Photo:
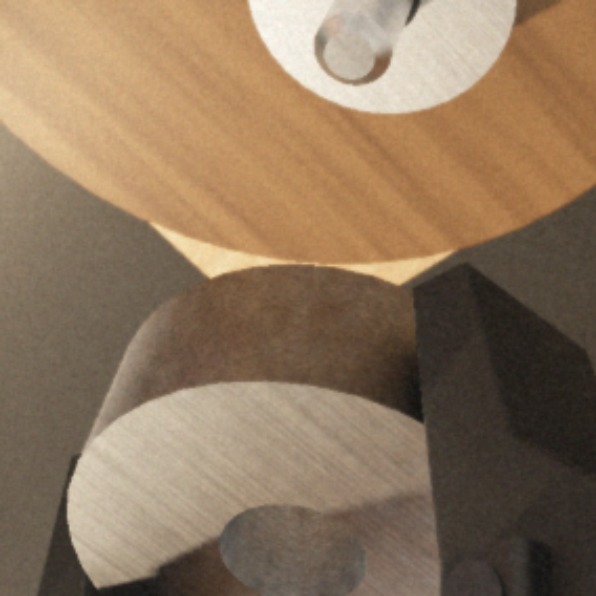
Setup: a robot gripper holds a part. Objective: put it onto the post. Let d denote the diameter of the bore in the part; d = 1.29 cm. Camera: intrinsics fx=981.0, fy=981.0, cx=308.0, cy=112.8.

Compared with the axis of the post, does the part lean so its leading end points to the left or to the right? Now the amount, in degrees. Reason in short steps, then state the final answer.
Leading end at [315, 424]
10 mm back along its center line: [301, 507]
If it were straight, that would be at [290, 507]
The difference has a component of 9.7 px to the right
At about 11.12 px/mm, that's 9.7 / 11.12 = 0.9 mm
Its rear end leans asin(0.9 / 10) = 5° that way, so its leading end points to the left
Answer: left, 5 degrees
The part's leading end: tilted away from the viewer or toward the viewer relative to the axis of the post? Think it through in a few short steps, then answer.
Leading end at [315, 424]
10 mm back along its center line: [301, 507]
If it were straight, that would be at [290, 507]
The difference has a component of 2.9 px toward the viewer
At about 7.06 px/mm, that's 2.9 / 7.06 = 0.4 mm
Its rear end leans asin(0.4 / 10) = 2° that way, so its leading end points away from the viewer
Answer: away
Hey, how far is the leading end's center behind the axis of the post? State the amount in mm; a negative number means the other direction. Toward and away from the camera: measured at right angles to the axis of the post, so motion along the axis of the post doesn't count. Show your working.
Leading end at [315, 424], post at [349, 56]
Gap along the axis ≈ 44.4 mm
Pushed straight on, it lands at [389, 180]
Its miss has a component of 102.4 px away from the viewer
Scale that way ≈ 6.39 px/mm
Offset = 102.4 / 6.39 = 16.0 mm
Answer: 16.0
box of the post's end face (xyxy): [324, 33, 374, 79]
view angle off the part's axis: 47 degrees
